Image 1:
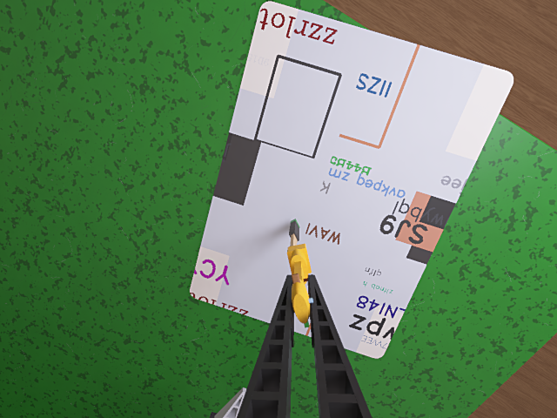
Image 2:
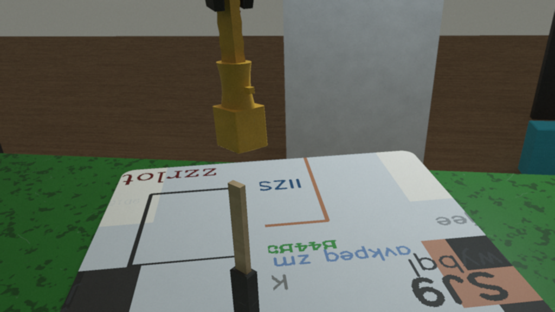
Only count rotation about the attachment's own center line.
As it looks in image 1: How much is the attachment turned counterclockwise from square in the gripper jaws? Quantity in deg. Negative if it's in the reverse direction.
10
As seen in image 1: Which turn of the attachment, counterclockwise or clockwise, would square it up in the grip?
clockwise
